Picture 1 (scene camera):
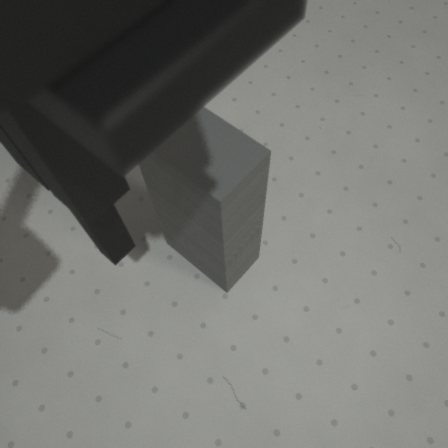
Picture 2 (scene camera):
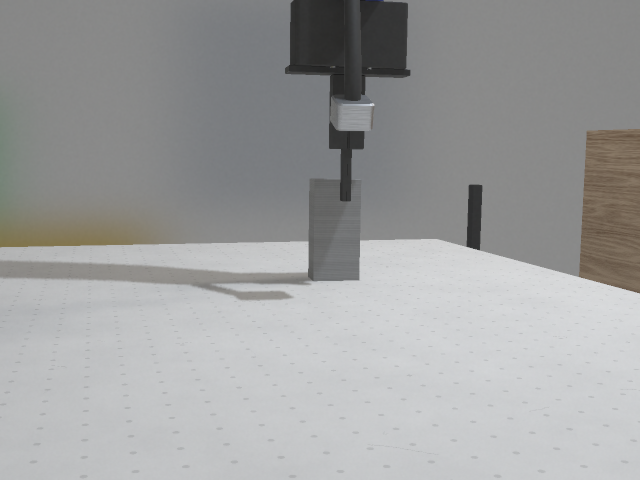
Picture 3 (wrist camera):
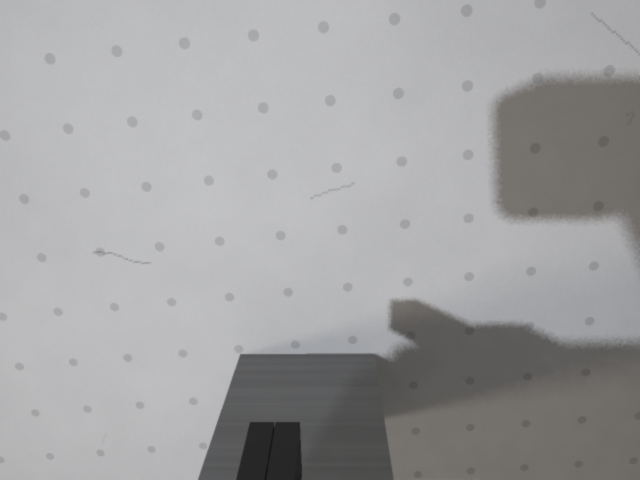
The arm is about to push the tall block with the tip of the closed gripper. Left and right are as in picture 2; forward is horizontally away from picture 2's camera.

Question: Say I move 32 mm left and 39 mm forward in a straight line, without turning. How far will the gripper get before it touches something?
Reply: About 31 mm
